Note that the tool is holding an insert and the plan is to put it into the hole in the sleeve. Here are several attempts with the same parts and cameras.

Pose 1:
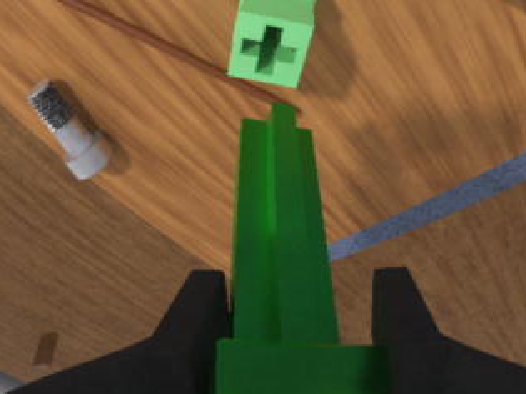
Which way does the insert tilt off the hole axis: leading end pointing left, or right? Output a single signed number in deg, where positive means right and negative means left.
-3

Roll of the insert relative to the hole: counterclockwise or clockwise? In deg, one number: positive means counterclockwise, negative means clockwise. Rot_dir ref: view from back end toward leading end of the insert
-2

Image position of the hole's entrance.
(269, 52)

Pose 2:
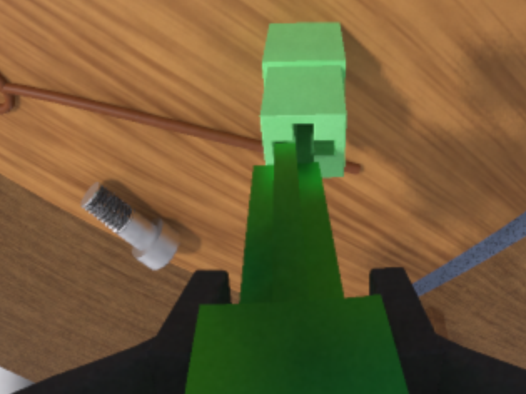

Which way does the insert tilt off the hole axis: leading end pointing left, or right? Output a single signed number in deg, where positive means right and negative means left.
-3

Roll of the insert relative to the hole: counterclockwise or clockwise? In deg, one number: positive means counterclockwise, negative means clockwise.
0

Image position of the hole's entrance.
(304, 149)

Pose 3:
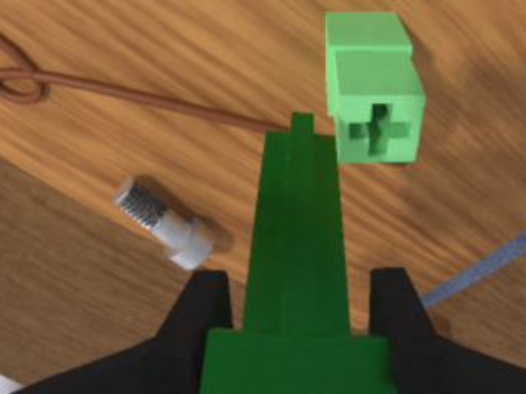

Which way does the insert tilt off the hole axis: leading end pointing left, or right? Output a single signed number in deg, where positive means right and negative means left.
0

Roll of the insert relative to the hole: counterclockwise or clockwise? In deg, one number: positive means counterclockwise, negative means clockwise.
-6

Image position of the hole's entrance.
(380, 131)

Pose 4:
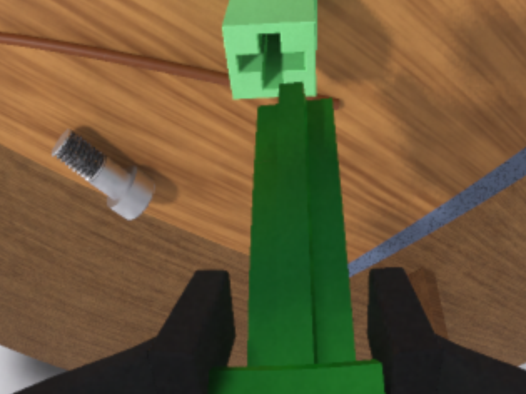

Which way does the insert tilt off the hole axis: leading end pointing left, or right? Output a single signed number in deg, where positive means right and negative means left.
0

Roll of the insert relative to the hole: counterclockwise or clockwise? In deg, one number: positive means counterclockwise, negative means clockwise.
6

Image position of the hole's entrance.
(271, 63)

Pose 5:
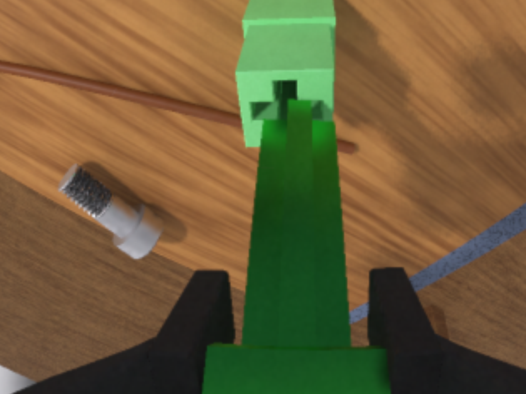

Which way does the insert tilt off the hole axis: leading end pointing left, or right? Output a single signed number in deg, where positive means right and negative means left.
0

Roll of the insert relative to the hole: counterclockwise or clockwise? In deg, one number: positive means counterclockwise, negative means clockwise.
-4

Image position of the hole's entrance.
(286, 111)

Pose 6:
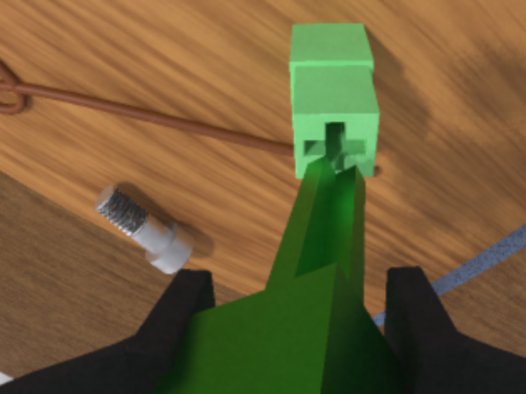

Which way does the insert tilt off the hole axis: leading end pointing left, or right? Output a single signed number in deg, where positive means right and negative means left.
5

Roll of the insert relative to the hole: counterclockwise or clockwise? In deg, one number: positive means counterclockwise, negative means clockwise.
29

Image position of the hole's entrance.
(335, 148)

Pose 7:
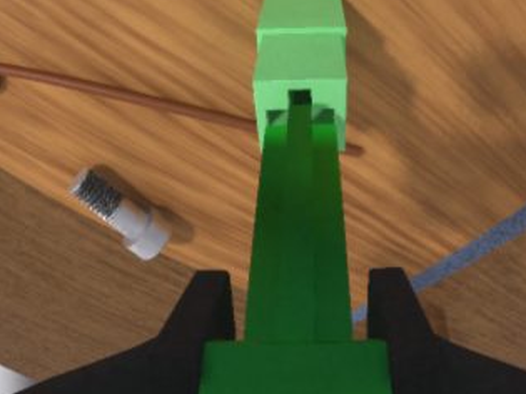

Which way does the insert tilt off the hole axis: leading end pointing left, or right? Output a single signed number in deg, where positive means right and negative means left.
0

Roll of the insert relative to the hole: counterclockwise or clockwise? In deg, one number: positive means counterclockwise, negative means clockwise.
0

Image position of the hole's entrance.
(301, 118)

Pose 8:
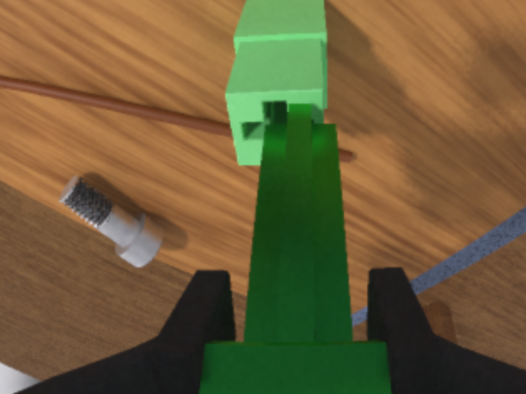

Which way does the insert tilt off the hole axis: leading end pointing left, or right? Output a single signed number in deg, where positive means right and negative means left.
0

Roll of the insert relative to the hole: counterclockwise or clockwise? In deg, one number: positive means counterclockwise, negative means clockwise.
-1

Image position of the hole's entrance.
(277, 130)
